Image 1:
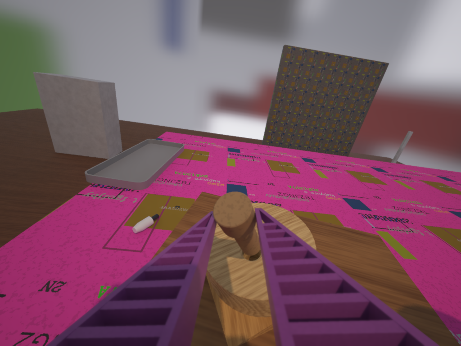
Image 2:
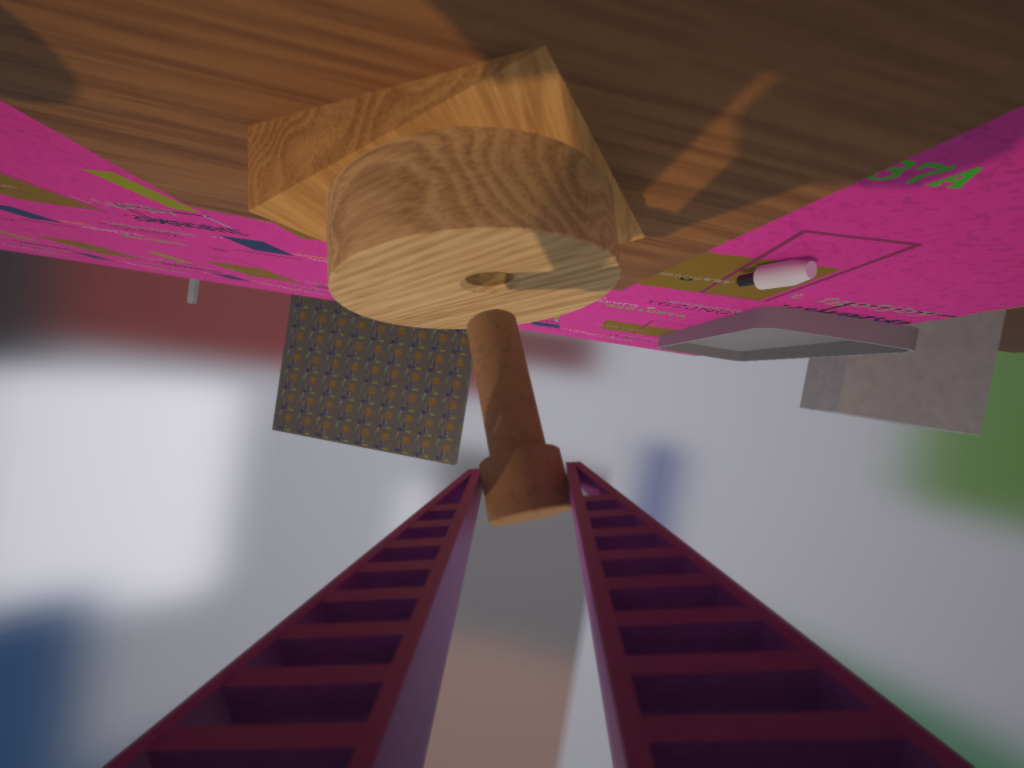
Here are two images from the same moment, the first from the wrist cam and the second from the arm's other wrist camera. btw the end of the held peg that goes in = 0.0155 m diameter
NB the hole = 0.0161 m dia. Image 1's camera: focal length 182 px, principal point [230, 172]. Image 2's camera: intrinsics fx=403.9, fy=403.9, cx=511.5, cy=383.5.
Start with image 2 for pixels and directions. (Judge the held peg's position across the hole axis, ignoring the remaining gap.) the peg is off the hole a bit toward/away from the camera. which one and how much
toward, 5.7 mm
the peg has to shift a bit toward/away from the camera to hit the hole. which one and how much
away, 5.7 mm
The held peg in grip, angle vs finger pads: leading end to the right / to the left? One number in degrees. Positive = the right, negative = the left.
-9
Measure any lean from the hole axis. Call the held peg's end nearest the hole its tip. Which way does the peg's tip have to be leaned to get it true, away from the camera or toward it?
Toward
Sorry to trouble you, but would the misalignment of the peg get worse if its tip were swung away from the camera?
Yes
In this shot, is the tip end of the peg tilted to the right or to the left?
It's tilted to the left.
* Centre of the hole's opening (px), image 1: [251, 250]
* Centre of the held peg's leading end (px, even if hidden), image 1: [250, 245]
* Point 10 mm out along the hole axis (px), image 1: [250, 242]
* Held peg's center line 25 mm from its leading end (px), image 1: [244, 232]
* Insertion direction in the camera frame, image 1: [0.11, 0.85, 0.51]
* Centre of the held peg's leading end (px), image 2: [491, 322]
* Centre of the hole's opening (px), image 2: [490, 283]
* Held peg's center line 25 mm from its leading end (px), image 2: [506, 396]
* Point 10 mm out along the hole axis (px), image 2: [492, 313]
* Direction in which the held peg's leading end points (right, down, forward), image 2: [-0.20, -0.90, 0.40]
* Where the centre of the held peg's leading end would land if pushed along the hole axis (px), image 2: [487, 276]
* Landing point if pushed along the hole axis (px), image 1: [251, 256]
